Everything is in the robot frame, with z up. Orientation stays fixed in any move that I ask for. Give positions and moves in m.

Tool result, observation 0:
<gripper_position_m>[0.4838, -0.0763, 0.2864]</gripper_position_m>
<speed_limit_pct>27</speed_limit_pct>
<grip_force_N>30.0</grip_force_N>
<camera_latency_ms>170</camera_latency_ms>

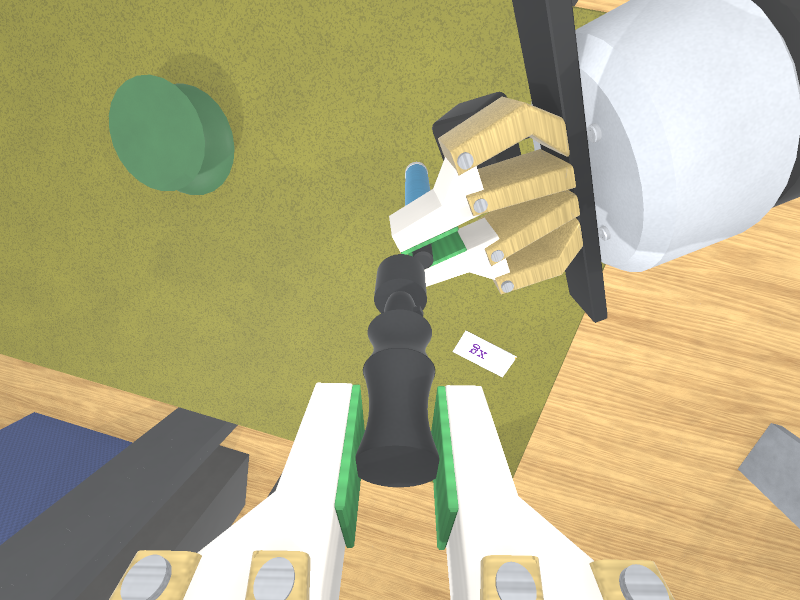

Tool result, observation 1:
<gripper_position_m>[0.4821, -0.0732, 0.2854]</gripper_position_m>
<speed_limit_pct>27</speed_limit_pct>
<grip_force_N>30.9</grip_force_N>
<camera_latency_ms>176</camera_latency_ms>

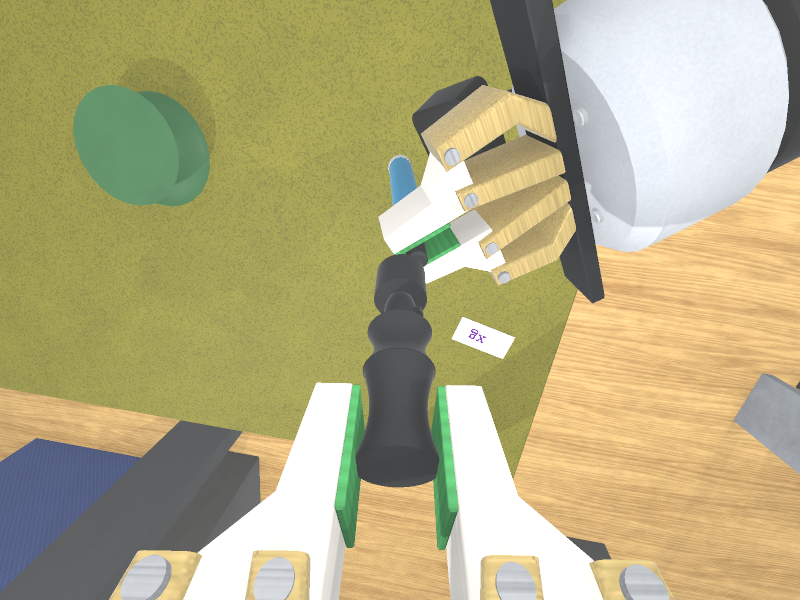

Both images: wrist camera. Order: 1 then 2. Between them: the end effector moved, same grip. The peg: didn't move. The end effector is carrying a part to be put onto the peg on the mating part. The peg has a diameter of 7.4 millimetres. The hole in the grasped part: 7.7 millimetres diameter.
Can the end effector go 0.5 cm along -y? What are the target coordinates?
[0.4821, -0.0782, 0.2854]
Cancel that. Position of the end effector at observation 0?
[0.4838, -0.0763, 0.2864]
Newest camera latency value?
176 ms
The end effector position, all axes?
[0.4821, -0.0732, 0.2854]
